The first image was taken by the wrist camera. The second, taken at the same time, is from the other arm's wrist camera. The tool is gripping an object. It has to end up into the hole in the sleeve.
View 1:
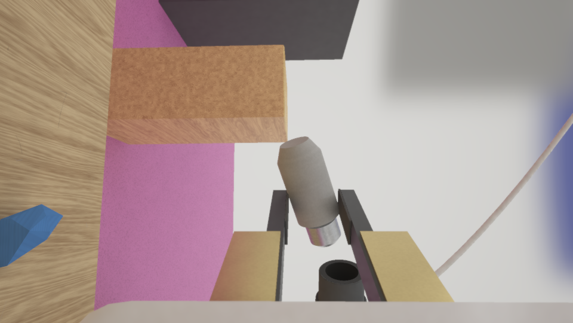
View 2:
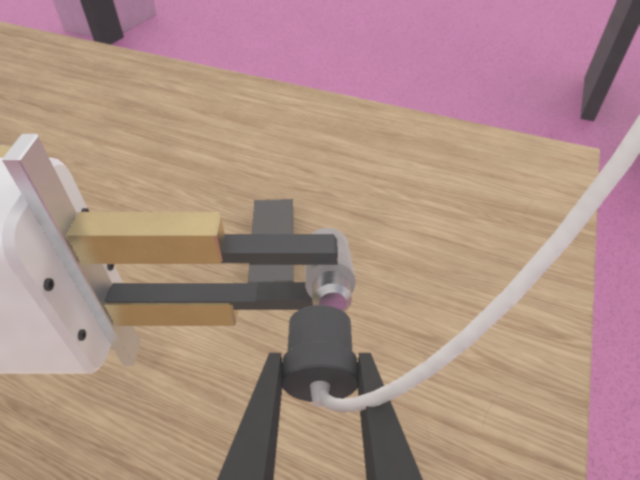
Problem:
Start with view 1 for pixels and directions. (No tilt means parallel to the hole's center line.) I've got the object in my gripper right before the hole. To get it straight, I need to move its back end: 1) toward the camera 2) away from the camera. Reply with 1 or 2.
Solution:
2
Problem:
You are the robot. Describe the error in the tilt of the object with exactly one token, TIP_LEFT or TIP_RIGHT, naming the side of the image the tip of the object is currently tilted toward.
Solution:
TIP_RIGHT
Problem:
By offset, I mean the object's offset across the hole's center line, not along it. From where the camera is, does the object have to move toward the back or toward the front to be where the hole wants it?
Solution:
front
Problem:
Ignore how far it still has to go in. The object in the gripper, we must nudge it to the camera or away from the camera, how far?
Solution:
To the camera, 4 mm.
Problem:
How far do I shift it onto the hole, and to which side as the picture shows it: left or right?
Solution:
7 mm to the right
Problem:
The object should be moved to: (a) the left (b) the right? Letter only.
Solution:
b
